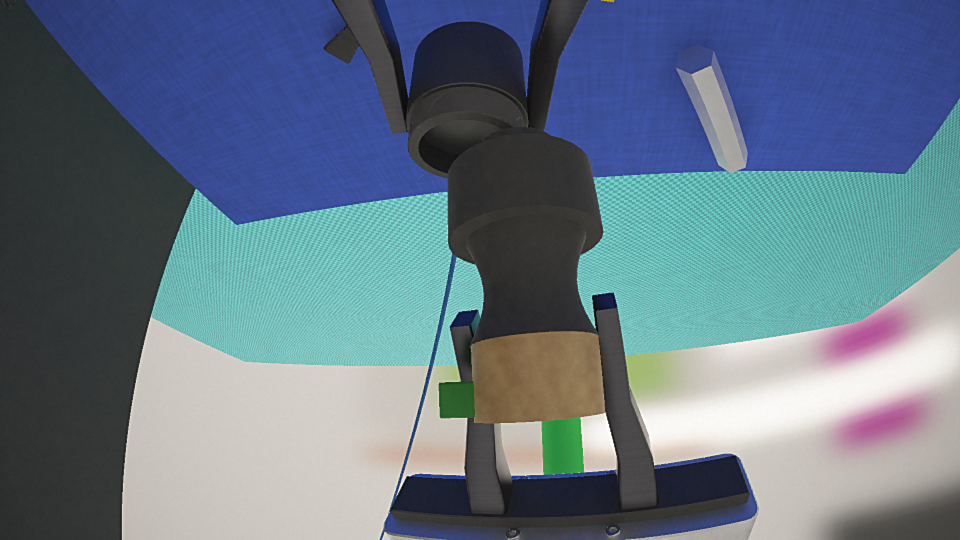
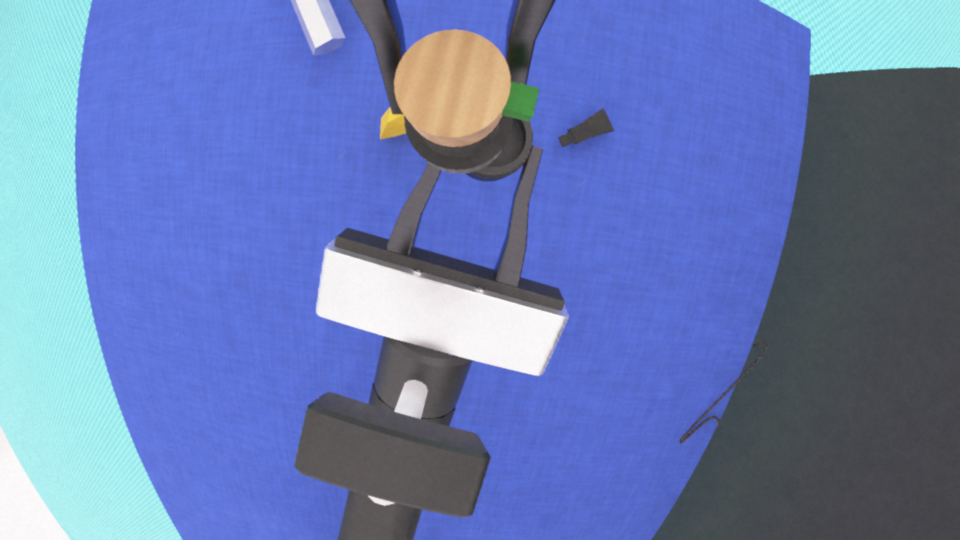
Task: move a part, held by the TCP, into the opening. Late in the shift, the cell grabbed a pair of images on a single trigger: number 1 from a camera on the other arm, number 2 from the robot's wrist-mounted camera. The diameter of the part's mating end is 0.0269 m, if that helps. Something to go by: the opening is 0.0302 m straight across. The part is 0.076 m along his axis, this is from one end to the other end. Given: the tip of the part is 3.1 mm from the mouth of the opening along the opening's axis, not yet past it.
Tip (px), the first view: (517, 153)
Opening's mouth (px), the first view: (466, 150)
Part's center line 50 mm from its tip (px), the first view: (532, 315)
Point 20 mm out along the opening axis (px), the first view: (465, 206)
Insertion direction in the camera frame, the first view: [0.00, -0.95, 0.32]
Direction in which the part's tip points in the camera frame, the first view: [-0.04, -0.94, 0.33]
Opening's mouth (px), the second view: (494, 135)
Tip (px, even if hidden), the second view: (460, 129)
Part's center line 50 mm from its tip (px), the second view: (456, 103)
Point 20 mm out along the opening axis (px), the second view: (498, 127)
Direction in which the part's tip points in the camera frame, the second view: [-0.02, -0.17, 0.99]
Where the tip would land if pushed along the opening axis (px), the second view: (460, 130)
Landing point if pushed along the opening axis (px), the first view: (516, 145)
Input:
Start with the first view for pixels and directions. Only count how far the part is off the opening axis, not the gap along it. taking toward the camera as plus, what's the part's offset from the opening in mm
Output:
+2 mm
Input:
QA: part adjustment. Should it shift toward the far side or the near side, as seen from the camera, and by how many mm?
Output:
Far side, 2 mm
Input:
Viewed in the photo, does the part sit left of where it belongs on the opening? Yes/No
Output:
No
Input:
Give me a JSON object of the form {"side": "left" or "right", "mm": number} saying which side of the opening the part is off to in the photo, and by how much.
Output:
{"side": "right", "mm": 16}
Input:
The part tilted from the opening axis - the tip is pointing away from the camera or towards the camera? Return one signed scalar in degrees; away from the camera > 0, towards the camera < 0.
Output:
0
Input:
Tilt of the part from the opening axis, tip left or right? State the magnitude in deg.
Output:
Left, 2°
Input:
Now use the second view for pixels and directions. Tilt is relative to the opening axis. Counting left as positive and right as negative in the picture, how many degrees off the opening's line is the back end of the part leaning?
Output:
2°
